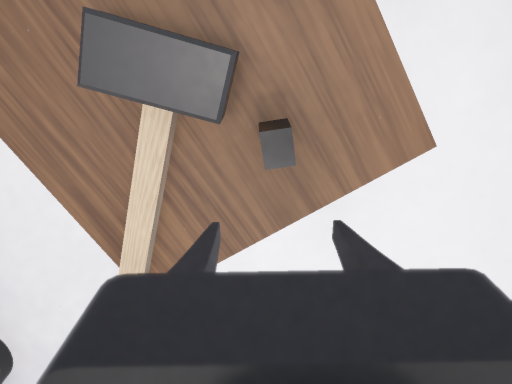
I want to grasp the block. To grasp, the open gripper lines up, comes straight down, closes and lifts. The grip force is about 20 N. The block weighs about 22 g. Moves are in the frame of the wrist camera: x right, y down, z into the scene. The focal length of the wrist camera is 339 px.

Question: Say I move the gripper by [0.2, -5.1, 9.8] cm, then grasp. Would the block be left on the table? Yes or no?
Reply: No

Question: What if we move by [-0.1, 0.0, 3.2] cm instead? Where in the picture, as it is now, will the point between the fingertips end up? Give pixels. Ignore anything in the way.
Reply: [271, 224]

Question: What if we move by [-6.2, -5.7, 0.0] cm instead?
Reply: [140, 105]

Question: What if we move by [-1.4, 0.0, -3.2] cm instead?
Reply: [243, 239]

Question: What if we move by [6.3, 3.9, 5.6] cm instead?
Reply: [371, 283]
